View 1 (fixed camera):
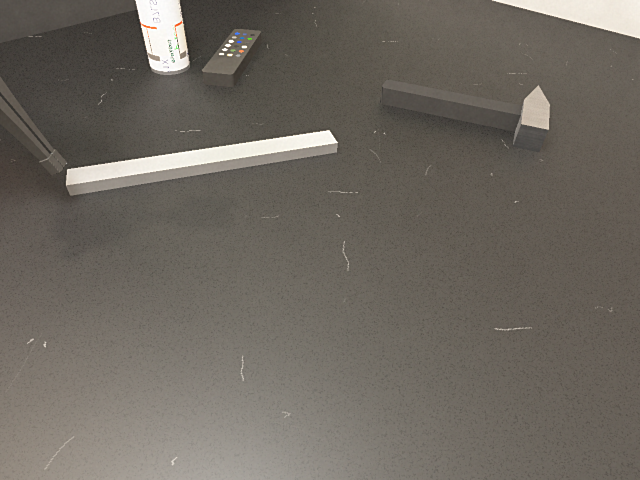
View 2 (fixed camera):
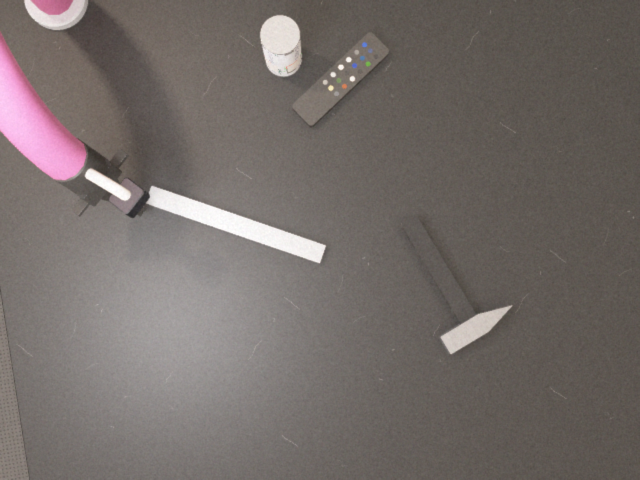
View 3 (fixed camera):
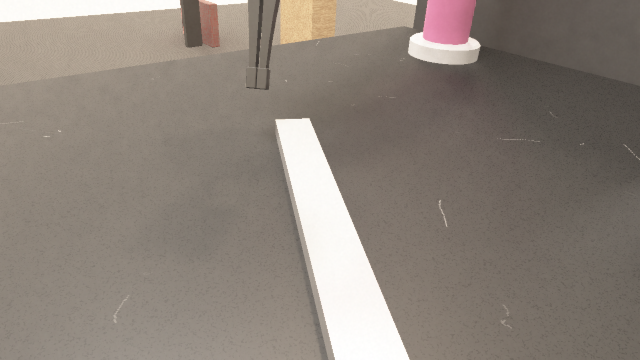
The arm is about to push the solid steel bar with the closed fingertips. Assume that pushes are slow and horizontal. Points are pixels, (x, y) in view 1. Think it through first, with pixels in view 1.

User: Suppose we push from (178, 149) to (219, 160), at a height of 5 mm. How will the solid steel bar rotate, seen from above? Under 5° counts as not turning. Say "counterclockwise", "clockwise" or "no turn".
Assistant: Center of mass: (210, 160)
Looking along the push, its line passes 5 mm left of the center of mass.
The fingertip meets that side 49° from head-on, so it slides along it, and the force ends up near the center of mass.
Answer: no turn
